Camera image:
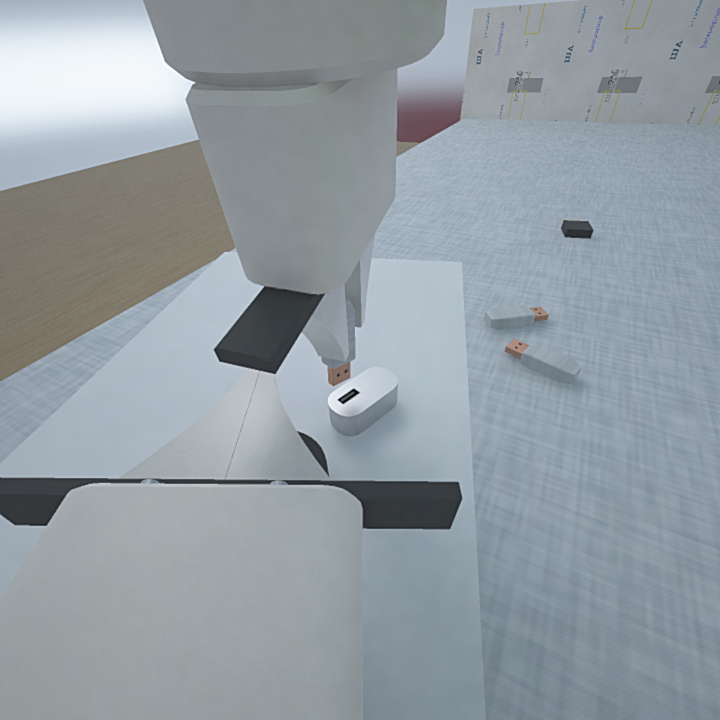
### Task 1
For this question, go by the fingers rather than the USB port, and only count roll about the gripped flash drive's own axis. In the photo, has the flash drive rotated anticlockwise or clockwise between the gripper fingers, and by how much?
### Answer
It has rotated 27° clockwise between the fingers.
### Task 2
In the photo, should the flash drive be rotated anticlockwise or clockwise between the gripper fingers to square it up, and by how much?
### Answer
It should be rotated 27° anticlockwise between the fingers.
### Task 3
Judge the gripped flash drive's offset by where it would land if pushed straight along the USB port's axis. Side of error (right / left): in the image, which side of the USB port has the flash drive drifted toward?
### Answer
Left
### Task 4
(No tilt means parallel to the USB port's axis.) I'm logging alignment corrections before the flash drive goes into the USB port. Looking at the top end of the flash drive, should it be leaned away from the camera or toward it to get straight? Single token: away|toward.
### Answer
toward
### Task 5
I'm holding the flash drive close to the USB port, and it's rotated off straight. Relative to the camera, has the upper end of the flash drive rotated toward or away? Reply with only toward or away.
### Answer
away
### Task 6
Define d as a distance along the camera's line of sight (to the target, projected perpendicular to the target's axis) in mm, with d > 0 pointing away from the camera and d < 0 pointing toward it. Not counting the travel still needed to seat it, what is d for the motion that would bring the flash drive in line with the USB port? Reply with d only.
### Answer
1
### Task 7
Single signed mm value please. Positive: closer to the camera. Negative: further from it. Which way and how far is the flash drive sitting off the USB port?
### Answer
1
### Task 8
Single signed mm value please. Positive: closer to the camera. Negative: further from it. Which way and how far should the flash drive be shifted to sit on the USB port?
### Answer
-1
